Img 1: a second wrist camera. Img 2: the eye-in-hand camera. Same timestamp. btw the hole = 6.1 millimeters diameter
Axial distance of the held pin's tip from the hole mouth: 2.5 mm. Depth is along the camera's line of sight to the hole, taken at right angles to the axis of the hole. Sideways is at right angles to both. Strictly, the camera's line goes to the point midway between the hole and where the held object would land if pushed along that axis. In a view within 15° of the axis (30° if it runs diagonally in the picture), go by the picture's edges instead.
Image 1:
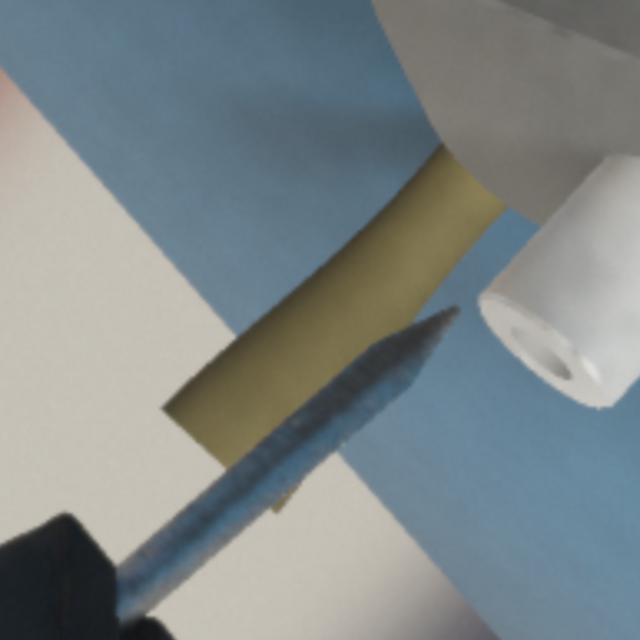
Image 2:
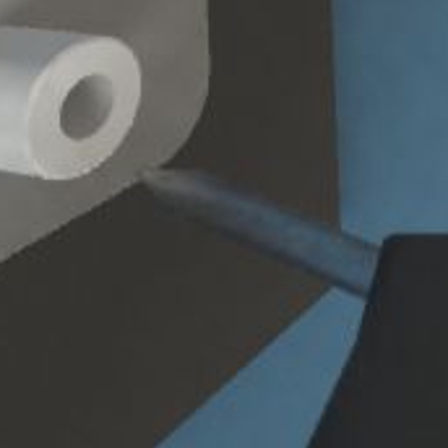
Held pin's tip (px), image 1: [457, 307]
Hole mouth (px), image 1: [541, 354]
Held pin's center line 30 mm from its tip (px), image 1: [151, 573]
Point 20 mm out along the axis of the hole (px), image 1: [360, 548]
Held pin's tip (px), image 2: [138, 171]
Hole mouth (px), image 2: [87, 106]
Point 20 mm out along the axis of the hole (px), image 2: [249, 129]
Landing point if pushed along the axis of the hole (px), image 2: [120, 168]
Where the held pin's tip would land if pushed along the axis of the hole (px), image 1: [481, 281]
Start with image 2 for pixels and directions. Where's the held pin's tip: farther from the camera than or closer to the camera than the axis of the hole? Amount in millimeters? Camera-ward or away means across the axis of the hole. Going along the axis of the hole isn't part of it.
Farther, 6.8 mm
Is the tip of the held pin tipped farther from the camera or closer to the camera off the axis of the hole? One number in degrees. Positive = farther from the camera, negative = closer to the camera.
-6
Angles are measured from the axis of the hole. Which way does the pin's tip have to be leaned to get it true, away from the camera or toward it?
Away
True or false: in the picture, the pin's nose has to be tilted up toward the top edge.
False
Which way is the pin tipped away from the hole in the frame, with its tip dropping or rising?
rising
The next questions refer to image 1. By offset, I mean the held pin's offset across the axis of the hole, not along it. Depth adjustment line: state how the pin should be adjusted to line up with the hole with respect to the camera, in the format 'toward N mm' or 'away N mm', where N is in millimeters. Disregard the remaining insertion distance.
away 4.7 mm
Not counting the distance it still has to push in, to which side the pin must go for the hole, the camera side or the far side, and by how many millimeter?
To the far side, 4.7 mm.
